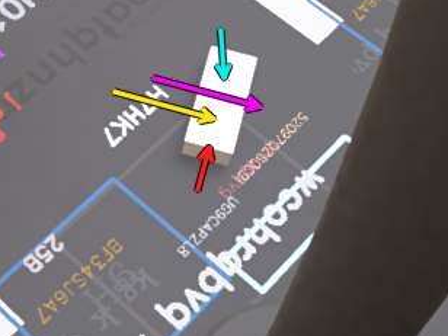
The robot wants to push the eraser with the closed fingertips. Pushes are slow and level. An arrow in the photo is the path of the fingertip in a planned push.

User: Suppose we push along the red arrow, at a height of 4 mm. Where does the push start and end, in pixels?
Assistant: From (197, 189) to (209, 147)

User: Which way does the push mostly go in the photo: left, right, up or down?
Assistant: up

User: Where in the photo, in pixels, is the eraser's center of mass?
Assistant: (219, 104)

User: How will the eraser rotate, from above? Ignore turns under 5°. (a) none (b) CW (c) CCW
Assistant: a
